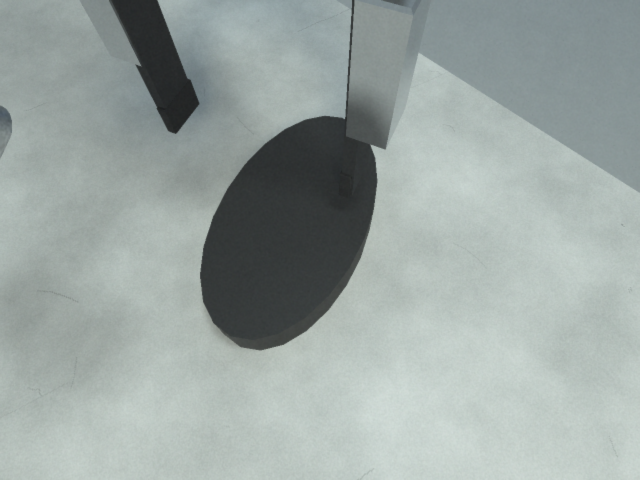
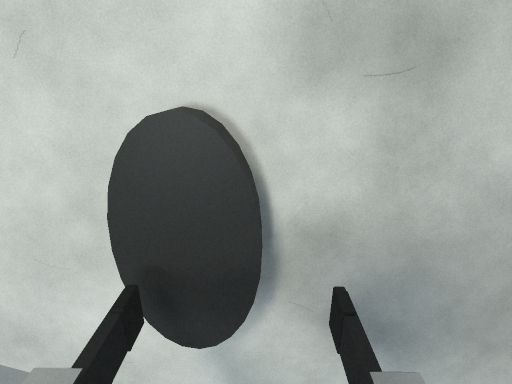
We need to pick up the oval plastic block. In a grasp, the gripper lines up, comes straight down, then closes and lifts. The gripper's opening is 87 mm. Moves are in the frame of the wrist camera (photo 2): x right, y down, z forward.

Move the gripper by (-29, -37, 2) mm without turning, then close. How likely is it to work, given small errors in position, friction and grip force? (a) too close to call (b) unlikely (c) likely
a

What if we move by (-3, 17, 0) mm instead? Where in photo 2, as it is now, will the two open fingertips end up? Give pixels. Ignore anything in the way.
(135, 340) and (323, 342)

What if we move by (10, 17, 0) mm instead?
(164, 340) and (353, 342)

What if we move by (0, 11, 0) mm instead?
(141, 328) and (330, 330)

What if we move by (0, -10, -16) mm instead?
(125, 295) and (341, 297)

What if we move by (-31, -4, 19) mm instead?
(97, 282) and (262, 284)

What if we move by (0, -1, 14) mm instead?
(152, 291) and (323, 292)
